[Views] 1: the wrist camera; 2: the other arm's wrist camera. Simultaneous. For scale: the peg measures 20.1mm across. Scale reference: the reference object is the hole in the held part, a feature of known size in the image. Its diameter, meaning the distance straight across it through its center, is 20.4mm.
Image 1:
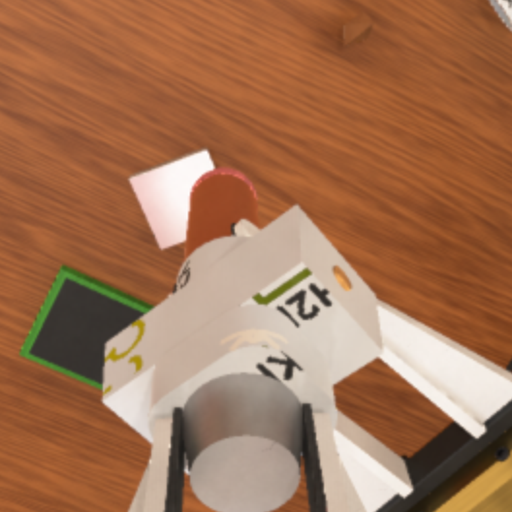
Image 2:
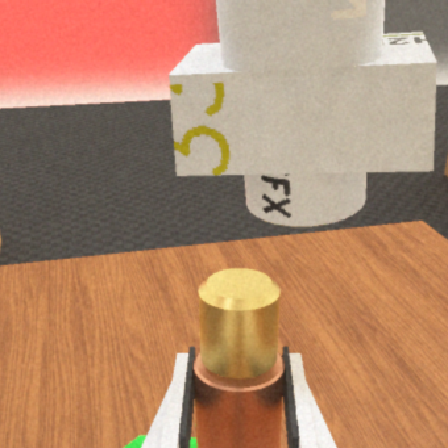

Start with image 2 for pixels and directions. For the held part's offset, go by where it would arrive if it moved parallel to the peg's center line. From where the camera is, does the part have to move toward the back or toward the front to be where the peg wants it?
front

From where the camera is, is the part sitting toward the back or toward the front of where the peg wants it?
back

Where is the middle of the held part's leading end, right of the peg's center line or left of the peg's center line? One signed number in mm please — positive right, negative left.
15

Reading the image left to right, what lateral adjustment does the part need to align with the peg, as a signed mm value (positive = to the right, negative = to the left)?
-15 mm

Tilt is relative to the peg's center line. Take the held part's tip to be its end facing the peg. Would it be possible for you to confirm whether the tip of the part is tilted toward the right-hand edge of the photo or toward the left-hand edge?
It is tilted toward the right-hand edge.

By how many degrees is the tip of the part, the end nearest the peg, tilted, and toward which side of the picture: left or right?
5° to the right

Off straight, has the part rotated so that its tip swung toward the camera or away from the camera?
Away from the camera

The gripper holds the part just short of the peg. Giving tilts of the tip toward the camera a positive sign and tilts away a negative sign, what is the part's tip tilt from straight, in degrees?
-5°
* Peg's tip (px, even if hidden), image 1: [222, 323]
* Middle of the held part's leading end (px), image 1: [237, 288]
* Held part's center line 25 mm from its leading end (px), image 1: [239, 351]
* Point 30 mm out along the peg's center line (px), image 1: [222, 382]
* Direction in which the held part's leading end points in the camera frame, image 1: [-0.02, -0.57, 0.82]
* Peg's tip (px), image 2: [239, 282]
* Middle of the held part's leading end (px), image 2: [305, 199]
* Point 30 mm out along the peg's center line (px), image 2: [240, 162]
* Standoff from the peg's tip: 18 mm
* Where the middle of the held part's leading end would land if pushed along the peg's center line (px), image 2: [301, 265]
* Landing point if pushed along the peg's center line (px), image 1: [236, 259]
